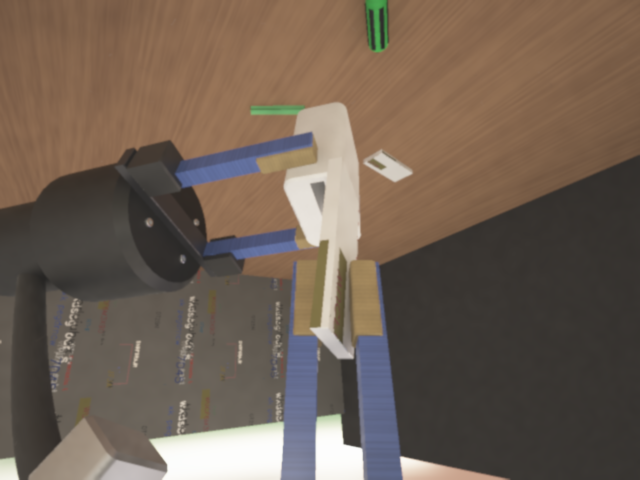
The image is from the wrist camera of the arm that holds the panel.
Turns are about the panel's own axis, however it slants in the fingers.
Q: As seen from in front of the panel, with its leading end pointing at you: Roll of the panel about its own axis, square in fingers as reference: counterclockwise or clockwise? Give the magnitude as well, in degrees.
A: clockwise, 19°

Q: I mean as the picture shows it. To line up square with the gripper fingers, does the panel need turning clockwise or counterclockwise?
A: clockwise

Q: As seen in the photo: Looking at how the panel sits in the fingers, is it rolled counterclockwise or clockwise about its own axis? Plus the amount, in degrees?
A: counterclockwise, 19°

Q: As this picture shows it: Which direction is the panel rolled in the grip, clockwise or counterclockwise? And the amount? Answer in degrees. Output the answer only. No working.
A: counterclockwise, 19°
